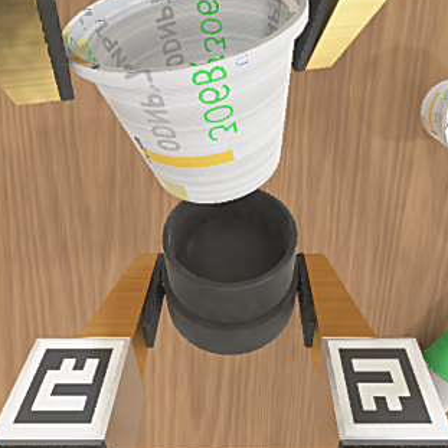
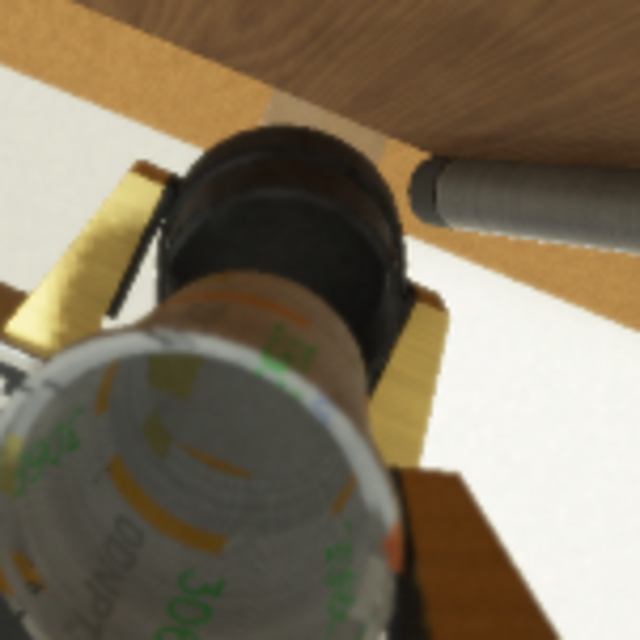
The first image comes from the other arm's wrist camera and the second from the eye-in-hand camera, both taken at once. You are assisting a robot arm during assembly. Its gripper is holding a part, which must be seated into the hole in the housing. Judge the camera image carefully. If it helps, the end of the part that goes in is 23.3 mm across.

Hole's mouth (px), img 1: [230, 228]
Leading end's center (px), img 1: [217, 155]
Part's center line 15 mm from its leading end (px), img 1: [202, 87]
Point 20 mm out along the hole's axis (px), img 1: [228, 158]
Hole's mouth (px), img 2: [277, 304]
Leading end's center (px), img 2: [251, 378]
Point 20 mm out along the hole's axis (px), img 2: [270, 381]
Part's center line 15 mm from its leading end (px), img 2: [217, 452]
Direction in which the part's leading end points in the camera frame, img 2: [0.22, -0.23, 0.95]
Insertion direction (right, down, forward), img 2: [0.07, -0.24, 0.97]
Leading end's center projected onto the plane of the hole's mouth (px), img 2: [260, 299]
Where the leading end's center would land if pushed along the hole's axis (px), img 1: [220, 229]
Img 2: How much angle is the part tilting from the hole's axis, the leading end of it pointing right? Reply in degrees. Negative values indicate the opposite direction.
+8.4
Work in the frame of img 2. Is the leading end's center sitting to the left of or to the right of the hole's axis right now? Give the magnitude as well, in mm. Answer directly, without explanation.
Left, 2 mm
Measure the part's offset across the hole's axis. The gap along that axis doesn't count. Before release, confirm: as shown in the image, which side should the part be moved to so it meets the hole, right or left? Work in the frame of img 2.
Right
